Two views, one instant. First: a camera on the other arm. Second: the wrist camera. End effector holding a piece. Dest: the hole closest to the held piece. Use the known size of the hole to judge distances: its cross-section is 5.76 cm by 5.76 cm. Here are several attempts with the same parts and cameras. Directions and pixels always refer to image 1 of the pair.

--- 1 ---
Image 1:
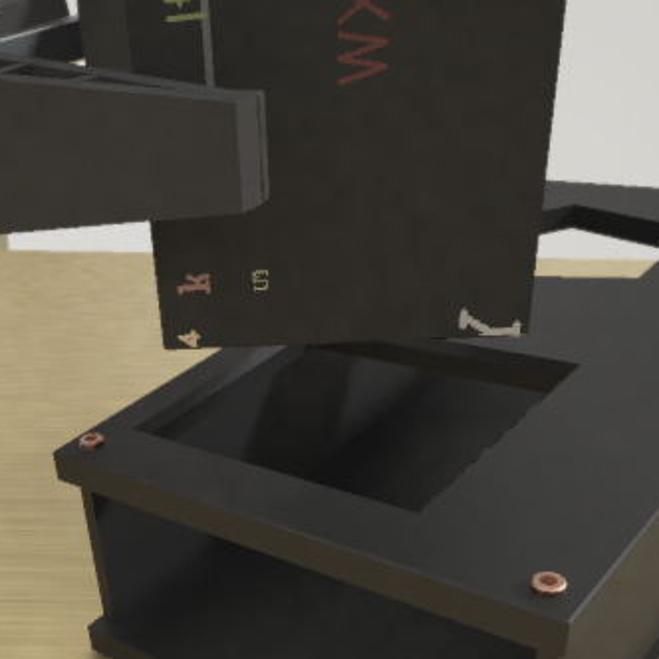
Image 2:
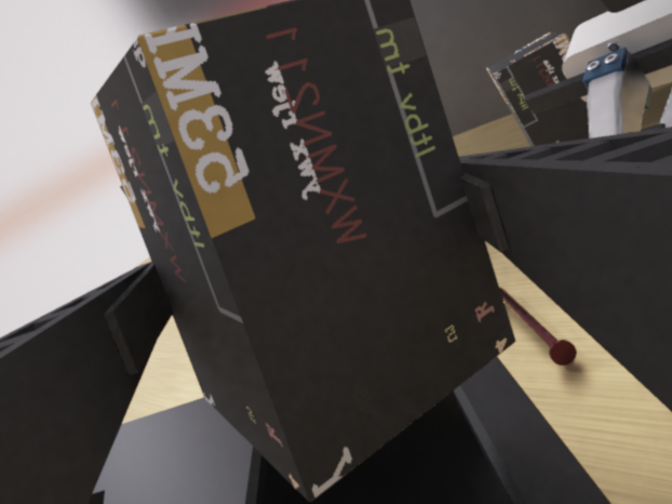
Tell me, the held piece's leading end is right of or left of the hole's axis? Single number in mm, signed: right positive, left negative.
-2.0
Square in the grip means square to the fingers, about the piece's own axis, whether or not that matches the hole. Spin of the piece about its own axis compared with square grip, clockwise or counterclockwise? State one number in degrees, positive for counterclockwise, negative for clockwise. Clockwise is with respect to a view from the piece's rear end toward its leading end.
31
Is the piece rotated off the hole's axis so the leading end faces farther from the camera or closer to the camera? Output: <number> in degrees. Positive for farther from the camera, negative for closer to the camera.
1
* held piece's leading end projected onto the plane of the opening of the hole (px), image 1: [344, 405]

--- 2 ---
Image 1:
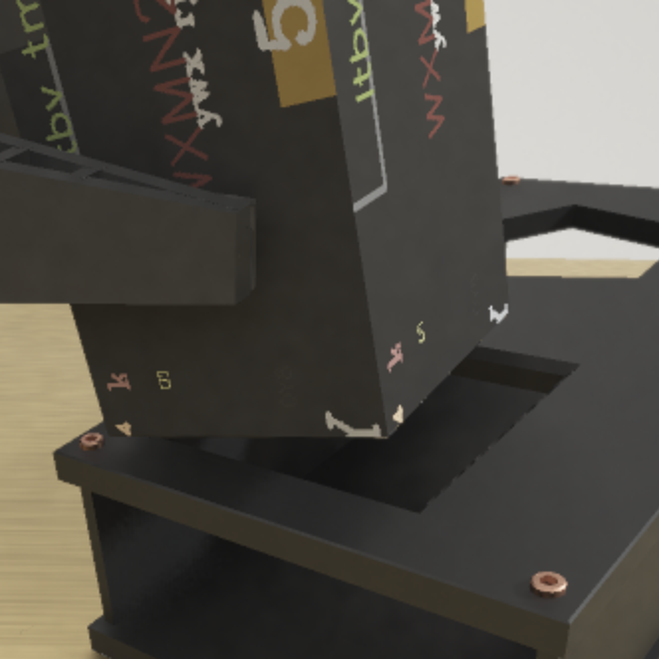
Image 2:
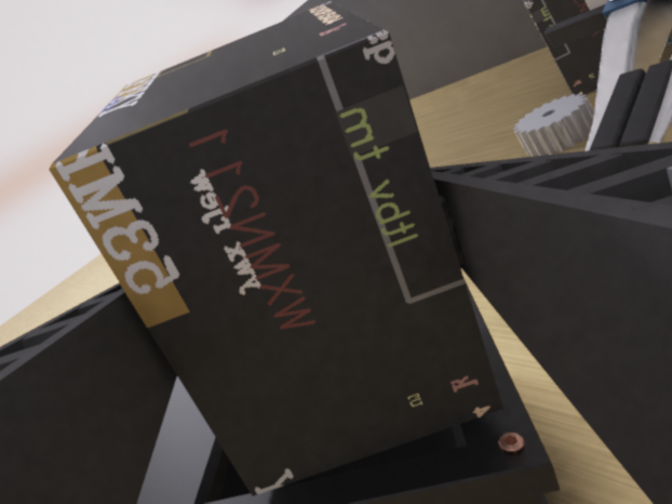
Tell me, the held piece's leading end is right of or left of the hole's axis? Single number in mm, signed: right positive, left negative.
-8.3
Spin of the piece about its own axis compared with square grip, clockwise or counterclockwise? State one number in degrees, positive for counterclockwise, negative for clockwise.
0
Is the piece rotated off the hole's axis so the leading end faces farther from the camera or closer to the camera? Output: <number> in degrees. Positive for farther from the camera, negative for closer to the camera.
-6
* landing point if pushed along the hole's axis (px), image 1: [310, 412]

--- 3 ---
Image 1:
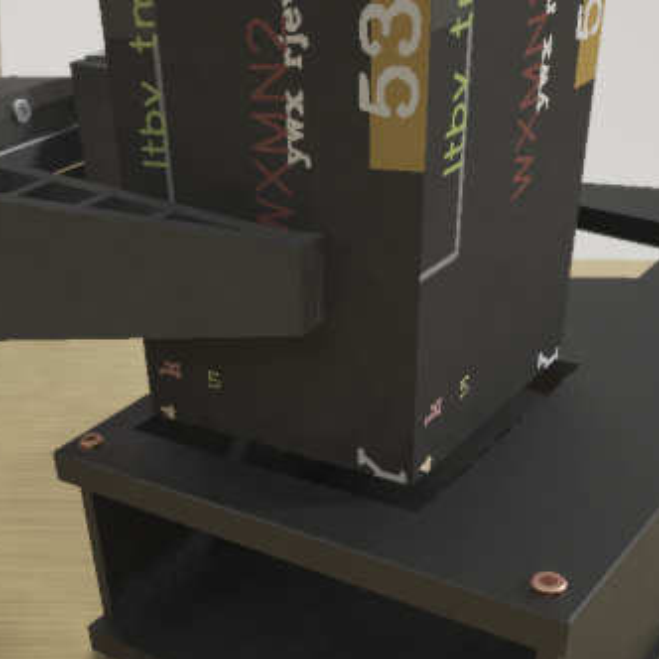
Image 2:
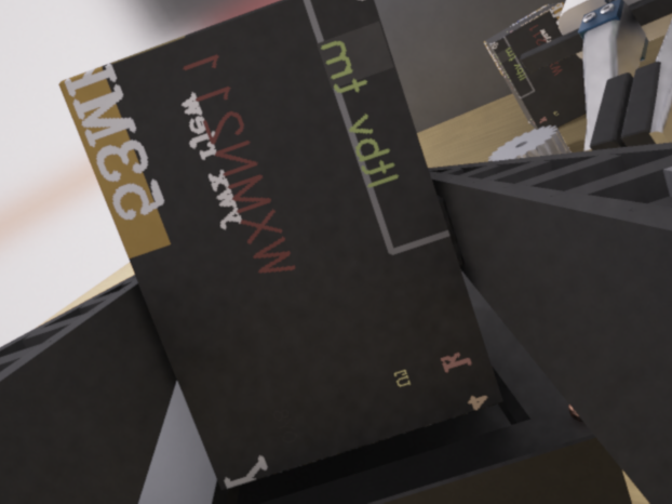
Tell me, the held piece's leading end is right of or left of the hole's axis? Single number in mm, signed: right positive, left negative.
0.0
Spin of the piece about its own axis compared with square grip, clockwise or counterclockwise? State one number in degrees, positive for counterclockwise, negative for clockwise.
0
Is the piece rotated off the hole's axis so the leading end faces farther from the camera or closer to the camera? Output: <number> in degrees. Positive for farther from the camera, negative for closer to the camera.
0
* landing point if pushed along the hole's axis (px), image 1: [354, 397]

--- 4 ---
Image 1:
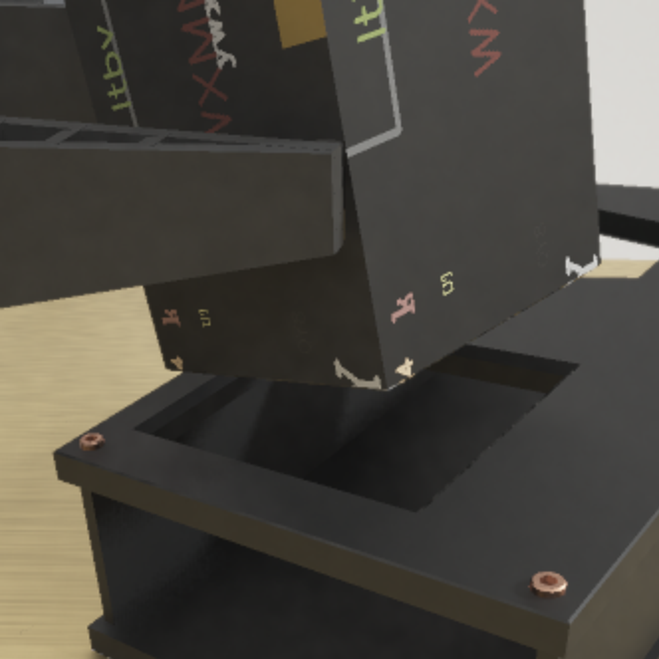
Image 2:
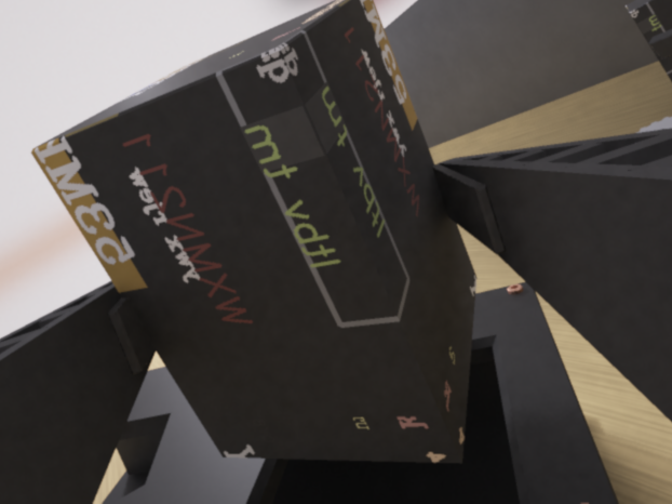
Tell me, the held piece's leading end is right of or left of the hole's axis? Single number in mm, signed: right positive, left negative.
3.0
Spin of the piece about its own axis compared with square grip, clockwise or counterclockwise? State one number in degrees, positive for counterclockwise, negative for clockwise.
-25
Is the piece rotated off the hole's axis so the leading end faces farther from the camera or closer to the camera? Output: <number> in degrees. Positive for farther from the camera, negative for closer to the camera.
-6
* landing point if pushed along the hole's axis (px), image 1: [370, 398]

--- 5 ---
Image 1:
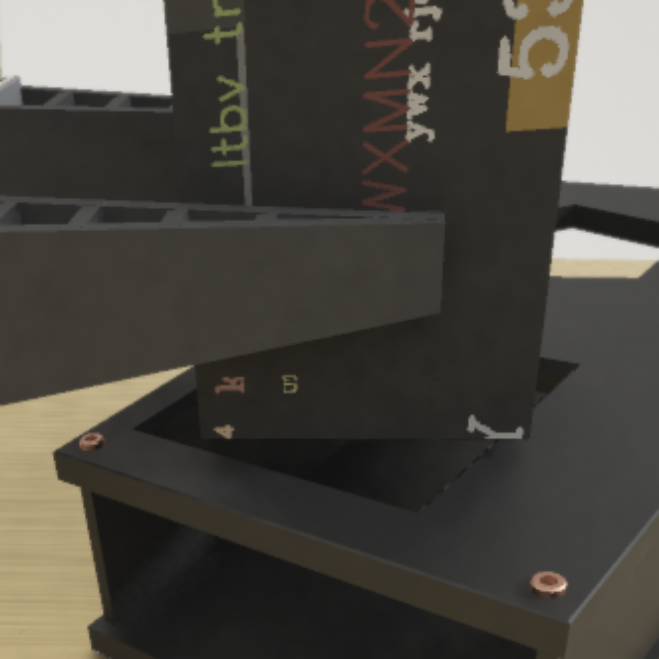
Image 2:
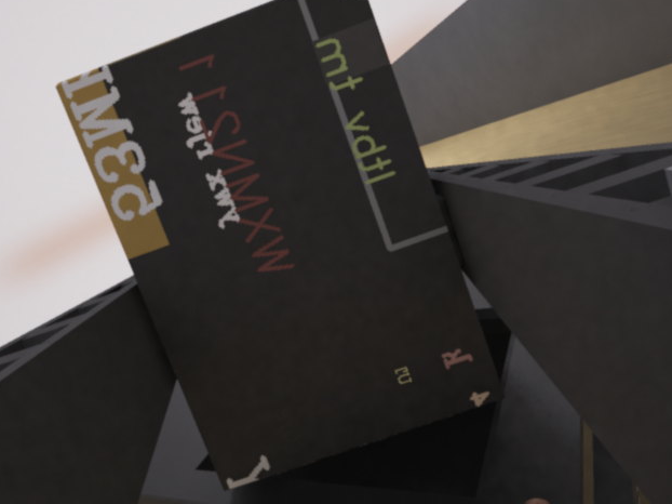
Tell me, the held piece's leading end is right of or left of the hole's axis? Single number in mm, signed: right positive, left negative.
2.1
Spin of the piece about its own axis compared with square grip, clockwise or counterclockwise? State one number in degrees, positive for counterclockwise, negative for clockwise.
0
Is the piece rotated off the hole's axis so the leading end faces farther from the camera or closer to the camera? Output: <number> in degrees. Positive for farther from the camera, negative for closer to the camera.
-1
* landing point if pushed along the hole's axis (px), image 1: [366, 387]

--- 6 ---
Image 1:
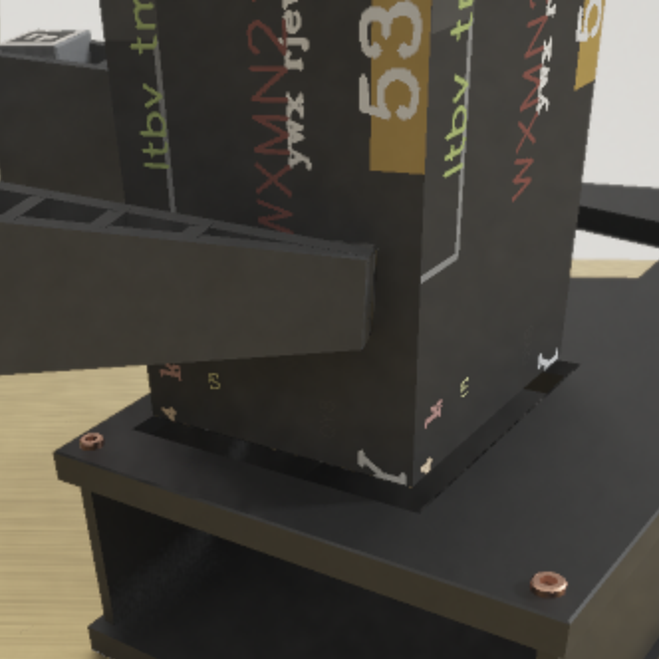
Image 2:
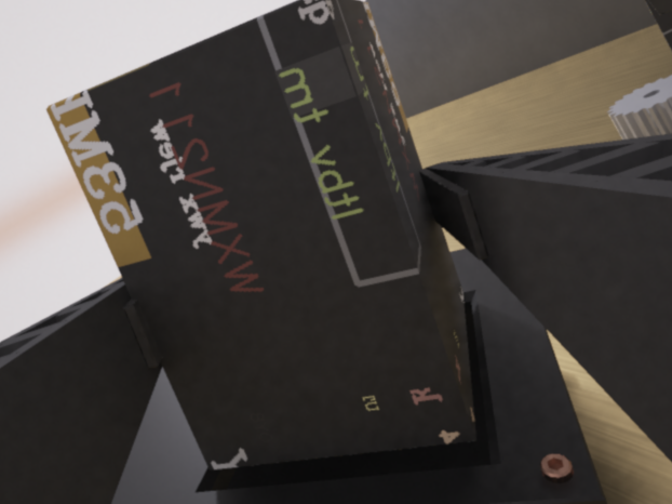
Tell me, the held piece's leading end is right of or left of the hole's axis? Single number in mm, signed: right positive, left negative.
0.0
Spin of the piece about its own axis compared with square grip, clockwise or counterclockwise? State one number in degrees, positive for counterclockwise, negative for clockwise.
-16
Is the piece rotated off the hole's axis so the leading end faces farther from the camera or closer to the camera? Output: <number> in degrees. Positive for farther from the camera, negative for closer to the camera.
0
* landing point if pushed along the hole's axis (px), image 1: [355, 396]
